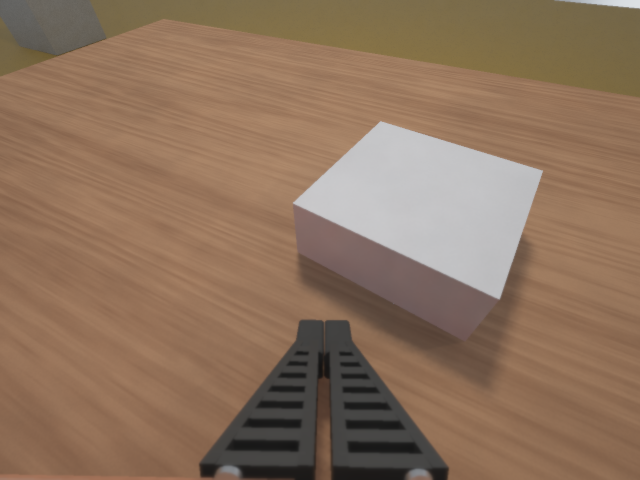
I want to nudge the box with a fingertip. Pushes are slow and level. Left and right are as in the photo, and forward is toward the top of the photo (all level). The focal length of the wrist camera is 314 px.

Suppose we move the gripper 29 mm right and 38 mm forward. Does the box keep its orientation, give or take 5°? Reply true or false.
true

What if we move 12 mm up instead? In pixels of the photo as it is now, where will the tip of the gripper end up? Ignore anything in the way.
(324, 318)

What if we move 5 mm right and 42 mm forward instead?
(332, 253)

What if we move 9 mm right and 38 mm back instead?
(351, 435)

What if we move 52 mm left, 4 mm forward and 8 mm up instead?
(197, 314)

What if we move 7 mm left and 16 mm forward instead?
(307, 299)
